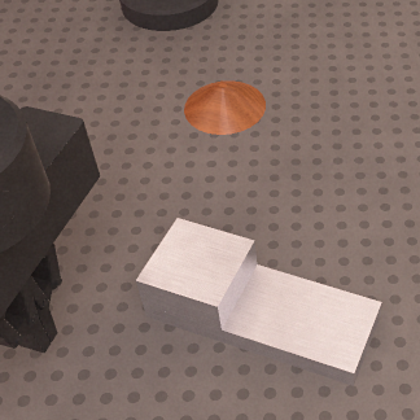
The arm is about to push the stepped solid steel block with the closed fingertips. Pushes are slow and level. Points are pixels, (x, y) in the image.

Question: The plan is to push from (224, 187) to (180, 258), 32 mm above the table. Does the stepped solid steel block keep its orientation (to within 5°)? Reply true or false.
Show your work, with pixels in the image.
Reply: In the image, it goes mostly down.
The center of mass is at (237, 295). Projected to the push's height, it's at (235, 278).
The push's line passes left of the center of mass.
Pushing down, left of the center of mass, turns it counterclockwise.
Answer: false
